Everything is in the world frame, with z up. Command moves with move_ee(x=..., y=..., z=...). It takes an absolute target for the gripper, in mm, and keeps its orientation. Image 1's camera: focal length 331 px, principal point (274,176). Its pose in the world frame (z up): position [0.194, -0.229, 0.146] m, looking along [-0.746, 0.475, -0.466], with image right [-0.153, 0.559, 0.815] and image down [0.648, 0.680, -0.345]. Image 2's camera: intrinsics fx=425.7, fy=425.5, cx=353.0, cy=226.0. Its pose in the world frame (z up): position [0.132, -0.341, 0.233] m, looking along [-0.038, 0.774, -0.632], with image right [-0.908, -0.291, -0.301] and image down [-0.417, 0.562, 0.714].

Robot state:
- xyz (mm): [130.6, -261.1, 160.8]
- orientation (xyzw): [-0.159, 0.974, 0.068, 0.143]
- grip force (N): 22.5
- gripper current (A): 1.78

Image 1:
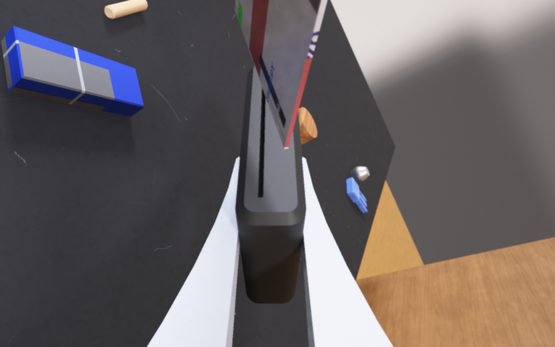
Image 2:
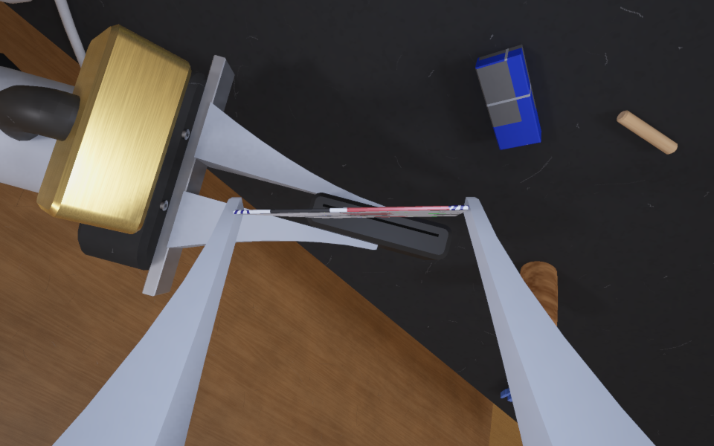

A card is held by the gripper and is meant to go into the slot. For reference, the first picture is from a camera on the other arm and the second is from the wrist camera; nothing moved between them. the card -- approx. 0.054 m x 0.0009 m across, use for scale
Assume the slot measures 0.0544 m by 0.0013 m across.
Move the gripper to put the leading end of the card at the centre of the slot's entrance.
move_ee(x=132.2, y=-248.3, z=153.8)
